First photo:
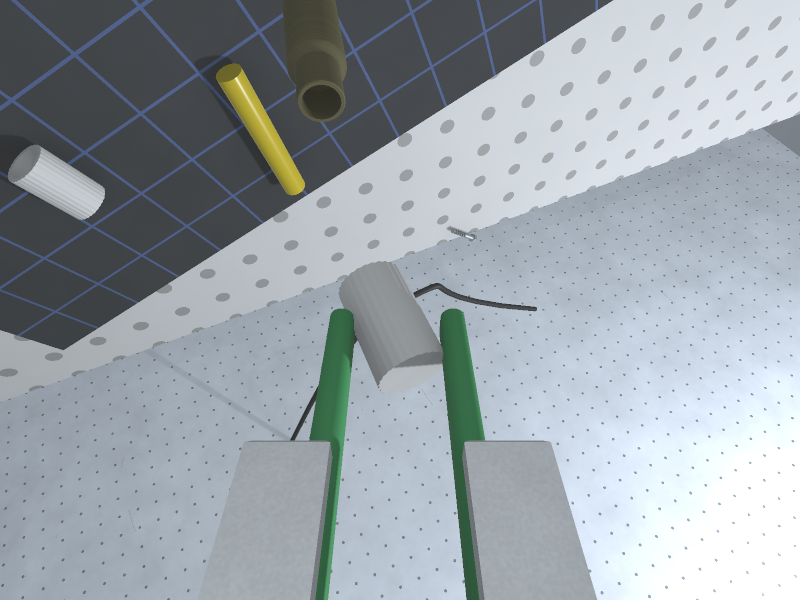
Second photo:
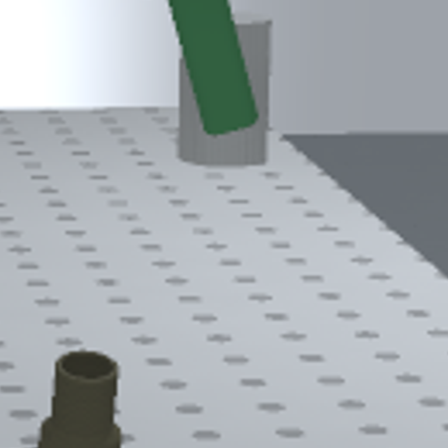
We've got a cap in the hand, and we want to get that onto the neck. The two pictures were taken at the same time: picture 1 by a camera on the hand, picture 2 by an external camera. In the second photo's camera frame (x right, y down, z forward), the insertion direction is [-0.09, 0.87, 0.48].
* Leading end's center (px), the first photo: (370, 284)
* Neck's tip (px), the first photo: (321, 102)
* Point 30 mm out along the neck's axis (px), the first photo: (330, 172)
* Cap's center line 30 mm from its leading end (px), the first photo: (411, 369)
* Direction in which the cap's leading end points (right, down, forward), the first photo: [-0.39, -0.76, 0.52]
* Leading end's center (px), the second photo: (222, 158)
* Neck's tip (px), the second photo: (87, 365)
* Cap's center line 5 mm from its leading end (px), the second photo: (222, 136)
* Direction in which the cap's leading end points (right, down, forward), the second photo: [-0.02, 0.96, 0.26]
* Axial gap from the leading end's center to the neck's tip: 50 mm
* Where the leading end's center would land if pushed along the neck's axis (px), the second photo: (199, 352)
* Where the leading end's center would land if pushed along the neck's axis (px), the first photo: (351, 167)

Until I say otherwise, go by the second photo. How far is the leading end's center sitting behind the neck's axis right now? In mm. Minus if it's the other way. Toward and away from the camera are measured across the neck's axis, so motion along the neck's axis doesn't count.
11

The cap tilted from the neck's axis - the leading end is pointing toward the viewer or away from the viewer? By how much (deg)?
Toward, 13°

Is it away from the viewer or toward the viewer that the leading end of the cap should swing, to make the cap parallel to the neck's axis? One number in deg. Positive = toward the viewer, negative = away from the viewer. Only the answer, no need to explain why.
-13

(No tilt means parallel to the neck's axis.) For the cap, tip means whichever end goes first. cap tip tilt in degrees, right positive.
5

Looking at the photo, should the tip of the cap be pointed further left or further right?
It should be pointed further left.
